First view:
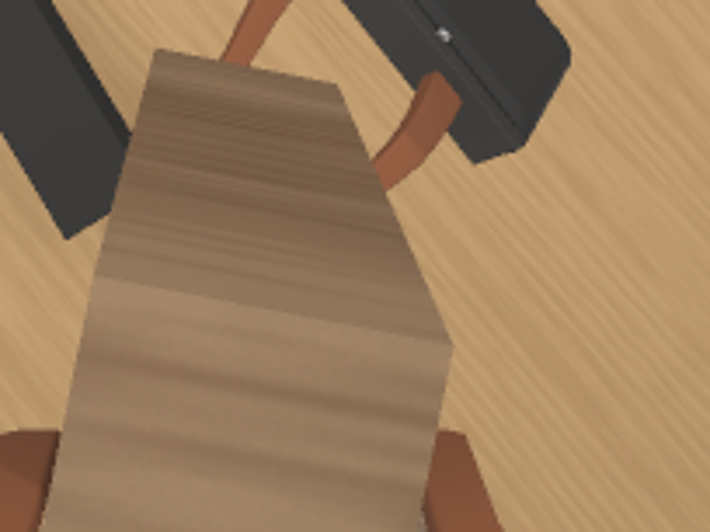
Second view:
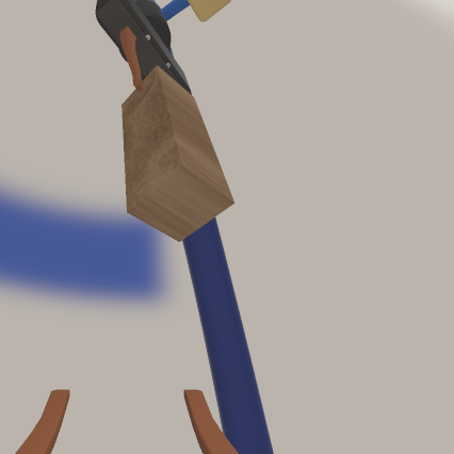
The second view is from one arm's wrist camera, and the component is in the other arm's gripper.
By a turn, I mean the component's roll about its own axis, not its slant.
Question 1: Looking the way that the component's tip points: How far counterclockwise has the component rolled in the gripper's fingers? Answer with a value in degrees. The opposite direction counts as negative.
-11

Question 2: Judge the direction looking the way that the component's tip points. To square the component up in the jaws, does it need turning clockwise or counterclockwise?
counterclockwise
